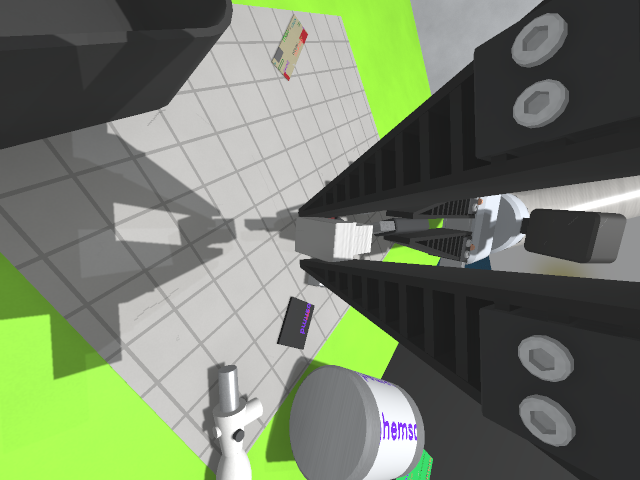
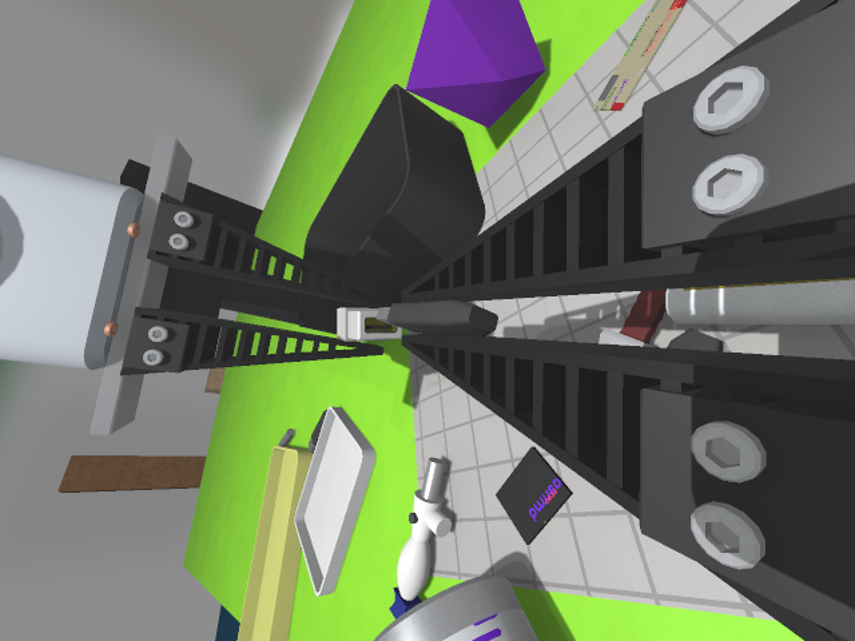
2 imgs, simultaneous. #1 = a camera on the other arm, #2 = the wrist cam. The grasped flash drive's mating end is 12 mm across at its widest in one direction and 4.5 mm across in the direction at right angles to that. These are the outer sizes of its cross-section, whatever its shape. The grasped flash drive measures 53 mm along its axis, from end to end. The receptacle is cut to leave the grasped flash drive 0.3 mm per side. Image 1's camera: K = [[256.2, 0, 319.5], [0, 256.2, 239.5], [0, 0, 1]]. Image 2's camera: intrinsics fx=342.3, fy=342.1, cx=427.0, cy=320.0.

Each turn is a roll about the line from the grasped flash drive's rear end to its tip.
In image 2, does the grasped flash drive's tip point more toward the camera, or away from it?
Away

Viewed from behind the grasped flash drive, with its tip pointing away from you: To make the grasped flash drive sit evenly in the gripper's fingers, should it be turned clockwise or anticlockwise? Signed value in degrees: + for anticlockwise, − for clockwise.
18
